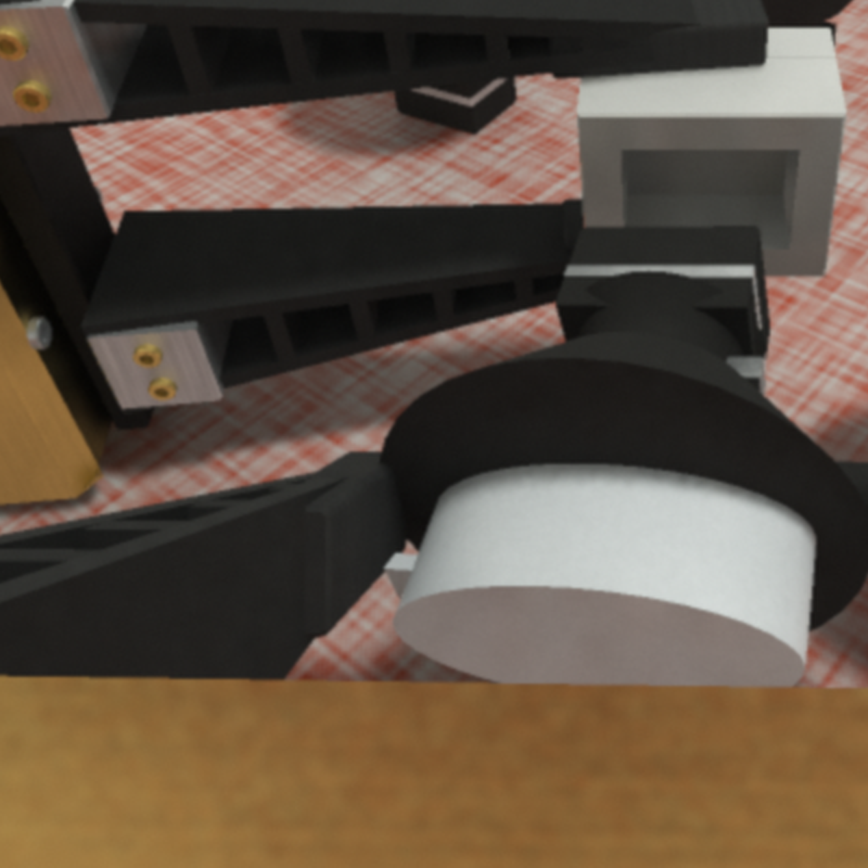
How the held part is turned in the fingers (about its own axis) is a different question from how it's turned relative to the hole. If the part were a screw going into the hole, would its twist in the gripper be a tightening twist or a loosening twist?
It would be a loosening twist of 8 degrees.
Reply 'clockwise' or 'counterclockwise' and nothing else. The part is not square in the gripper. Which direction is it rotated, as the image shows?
counterclockwise
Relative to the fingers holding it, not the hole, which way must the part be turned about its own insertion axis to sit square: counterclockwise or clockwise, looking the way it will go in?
Clockwise
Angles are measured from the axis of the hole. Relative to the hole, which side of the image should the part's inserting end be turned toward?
Left
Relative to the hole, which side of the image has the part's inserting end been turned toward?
Right
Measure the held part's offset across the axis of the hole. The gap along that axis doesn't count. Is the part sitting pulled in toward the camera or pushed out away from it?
Pushed out away from the camera, 2.9 mm.
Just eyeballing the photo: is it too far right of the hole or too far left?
It's too far left.
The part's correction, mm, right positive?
4.5 mm
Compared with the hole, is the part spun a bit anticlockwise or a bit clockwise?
anticlockwise
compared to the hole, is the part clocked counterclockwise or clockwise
counterclockwise
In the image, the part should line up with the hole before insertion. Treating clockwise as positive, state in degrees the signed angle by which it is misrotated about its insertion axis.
-8°
